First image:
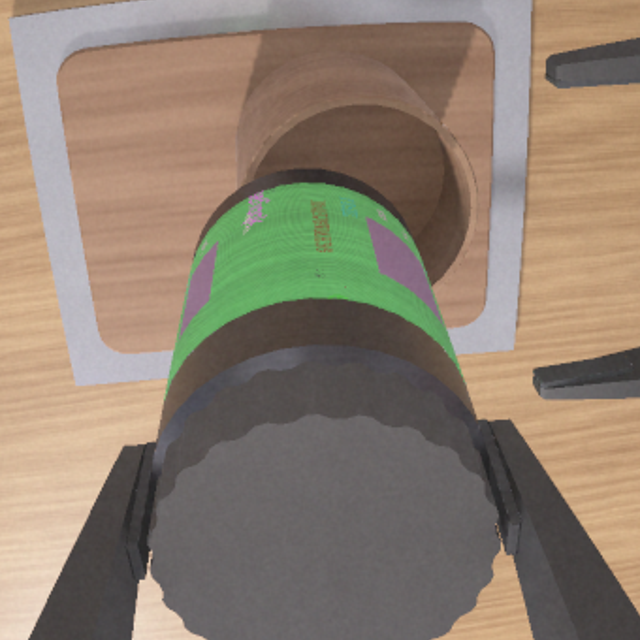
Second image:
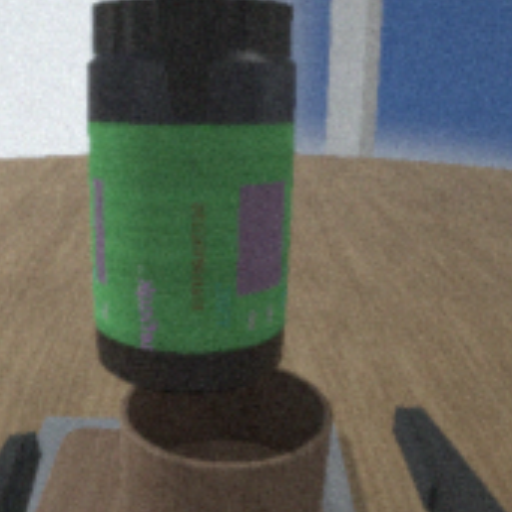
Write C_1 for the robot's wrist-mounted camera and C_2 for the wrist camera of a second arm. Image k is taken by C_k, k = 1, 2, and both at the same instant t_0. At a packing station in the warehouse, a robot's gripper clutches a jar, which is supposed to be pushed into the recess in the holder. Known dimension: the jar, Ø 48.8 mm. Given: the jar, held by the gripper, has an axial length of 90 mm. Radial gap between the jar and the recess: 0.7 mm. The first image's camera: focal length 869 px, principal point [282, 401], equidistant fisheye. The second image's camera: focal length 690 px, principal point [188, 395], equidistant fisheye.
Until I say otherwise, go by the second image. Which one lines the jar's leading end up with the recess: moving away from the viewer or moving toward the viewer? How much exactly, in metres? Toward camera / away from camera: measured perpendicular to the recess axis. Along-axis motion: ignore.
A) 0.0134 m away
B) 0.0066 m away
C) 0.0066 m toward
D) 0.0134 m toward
D
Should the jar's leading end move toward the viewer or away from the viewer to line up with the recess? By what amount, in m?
Toward, 0.0134 m
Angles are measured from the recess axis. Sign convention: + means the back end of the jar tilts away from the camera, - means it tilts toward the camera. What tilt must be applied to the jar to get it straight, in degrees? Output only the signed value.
-3
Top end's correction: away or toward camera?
toward
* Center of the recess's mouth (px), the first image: [360, 214]
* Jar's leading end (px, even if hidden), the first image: [305, 272]
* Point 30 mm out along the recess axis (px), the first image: [382, 270]
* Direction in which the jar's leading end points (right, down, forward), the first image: [-0.01, -0.54, 0.84]
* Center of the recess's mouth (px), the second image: [226, 405]
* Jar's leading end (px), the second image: [190, 356]
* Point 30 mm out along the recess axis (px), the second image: [229, 294]
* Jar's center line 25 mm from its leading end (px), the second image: [190, 265]
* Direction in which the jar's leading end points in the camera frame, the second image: [0.00, 0.89, 0.45]
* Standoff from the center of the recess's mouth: 0.0071 m
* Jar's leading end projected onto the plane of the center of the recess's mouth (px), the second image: [190, 379]
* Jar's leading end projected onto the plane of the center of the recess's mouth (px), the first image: [303, 259]
